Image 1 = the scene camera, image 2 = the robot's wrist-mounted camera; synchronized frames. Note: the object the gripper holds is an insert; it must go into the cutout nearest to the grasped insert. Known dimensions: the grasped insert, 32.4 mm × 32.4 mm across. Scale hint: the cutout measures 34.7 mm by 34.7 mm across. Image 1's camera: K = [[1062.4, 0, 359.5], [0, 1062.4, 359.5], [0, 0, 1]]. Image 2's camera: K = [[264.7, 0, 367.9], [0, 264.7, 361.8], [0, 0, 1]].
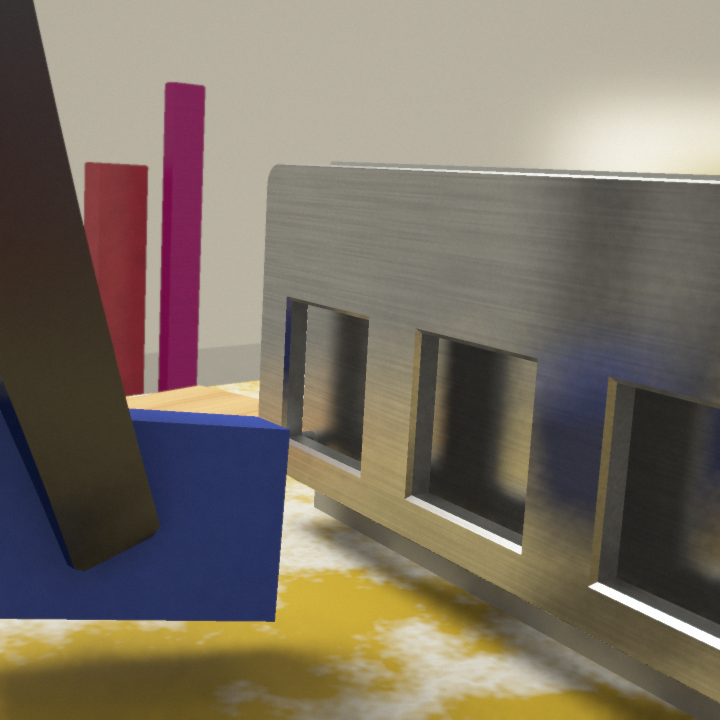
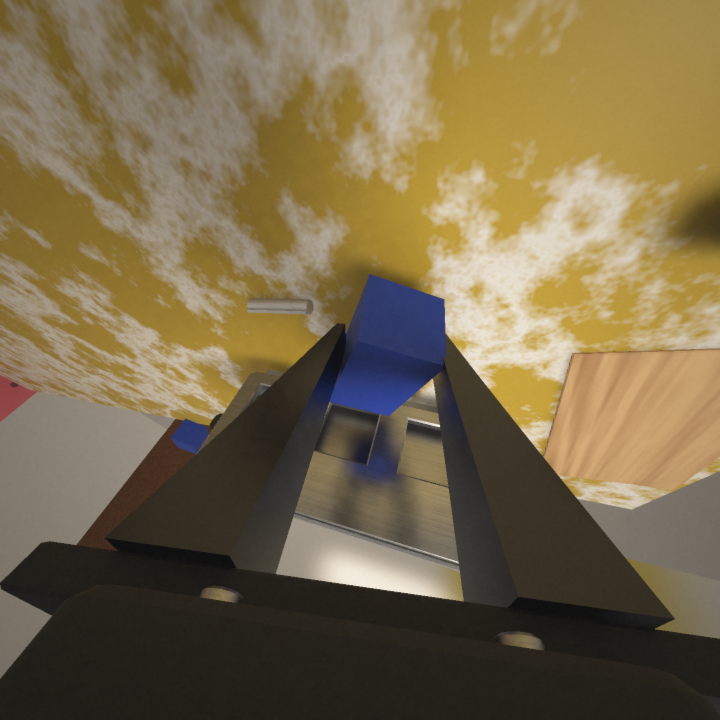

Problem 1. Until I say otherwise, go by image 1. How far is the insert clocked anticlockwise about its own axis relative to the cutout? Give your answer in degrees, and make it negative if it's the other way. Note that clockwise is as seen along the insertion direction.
+8.6

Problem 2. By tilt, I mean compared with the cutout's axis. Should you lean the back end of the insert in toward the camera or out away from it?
toward

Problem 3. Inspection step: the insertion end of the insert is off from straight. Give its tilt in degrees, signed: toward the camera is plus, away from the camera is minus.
16.6°

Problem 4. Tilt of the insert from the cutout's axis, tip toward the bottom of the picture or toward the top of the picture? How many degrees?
9.8° down

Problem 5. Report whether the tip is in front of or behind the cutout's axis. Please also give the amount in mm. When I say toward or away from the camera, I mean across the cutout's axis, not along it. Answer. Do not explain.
11.5 mm behind

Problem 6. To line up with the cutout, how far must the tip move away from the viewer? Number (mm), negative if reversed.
-11.5
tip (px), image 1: (265, 510)
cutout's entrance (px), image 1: (465, 434)
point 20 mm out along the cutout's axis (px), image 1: (381, 444)
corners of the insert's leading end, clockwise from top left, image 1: (256, 416), (290, 429), (275, 621), (243, 579)
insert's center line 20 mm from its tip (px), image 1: (154, 506)
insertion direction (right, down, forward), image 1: [0.83, -0.05, 0.55]
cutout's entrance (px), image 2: (347, 429)
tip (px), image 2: (363, 381)
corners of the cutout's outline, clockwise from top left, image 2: (330, 400), (380, 412), (366, 463), (311, 448)
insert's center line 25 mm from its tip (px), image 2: (378, 359)
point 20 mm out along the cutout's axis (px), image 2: (345, 414)
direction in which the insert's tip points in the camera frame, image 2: [-0.29, 0.47, 0.83]
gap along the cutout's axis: 39.5 mm
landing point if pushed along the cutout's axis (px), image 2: (364, 415)
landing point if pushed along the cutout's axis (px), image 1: (436, 486)

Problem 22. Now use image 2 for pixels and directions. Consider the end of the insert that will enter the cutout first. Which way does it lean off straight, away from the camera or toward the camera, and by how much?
Away from the camera, 10.7°

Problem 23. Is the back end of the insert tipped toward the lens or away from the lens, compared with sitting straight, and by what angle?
Toward the lens, 10.7°
